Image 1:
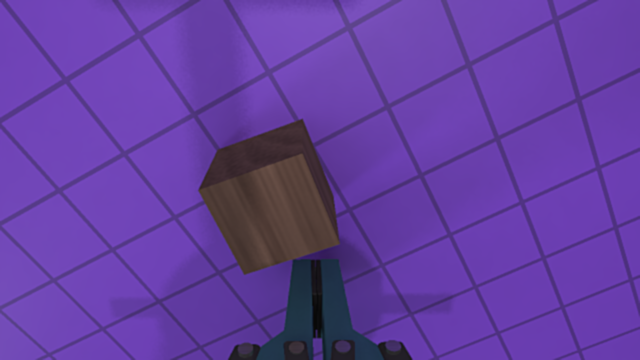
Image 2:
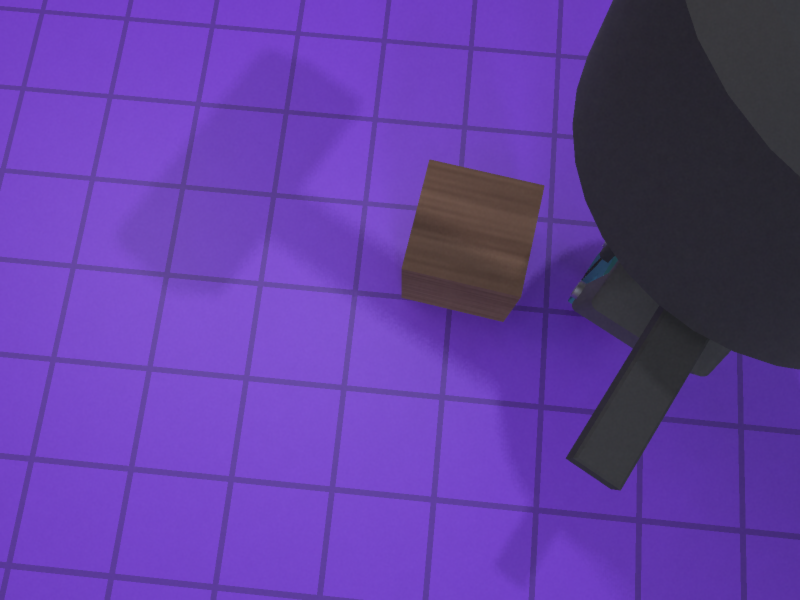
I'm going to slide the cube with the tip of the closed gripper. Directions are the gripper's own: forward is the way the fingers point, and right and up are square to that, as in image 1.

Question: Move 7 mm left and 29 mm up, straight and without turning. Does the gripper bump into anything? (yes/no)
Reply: yes

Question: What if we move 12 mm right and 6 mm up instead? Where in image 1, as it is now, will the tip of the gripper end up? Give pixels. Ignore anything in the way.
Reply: [345, 269]

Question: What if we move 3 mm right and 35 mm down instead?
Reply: [321, 345]
